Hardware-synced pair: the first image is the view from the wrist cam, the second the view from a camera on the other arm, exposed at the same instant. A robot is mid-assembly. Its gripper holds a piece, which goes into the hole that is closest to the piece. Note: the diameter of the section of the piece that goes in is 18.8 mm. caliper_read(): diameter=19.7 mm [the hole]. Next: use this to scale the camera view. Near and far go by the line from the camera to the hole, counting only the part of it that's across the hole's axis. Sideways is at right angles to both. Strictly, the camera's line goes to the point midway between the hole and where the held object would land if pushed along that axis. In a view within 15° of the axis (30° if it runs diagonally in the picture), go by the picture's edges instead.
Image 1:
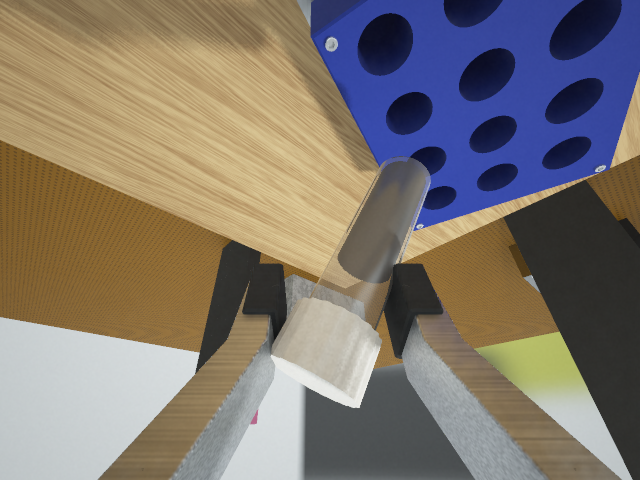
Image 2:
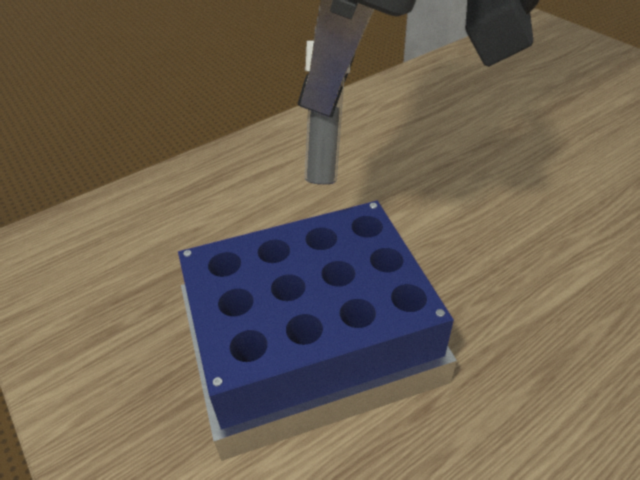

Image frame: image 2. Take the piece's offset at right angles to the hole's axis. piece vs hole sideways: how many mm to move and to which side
0.9 mm, left

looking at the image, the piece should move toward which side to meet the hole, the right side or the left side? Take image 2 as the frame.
the left side

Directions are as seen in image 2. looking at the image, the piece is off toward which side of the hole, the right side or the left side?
the right side

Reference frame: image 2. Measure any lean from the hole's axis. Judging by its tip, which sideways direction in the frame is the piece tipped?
Left

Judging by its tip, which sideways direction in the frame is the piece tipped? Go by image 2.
Left

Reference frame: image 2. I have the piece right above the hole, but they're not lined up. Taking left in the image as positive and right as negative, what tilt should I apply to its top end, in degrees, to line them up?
6°

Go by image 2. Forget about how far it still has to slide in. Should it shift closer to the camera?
Yes

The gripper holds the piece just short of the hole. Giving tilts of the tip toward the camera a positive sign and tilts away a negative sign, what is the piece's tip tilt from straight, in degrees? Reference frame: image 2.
+26°

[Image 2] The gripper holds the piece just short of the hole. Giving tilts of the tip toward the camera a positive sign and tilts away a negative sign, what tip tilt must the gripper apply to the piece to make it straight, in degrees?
-26°

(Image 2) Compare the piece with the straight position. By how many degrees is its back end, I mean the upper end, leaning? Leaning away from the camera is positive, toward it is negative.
+26°
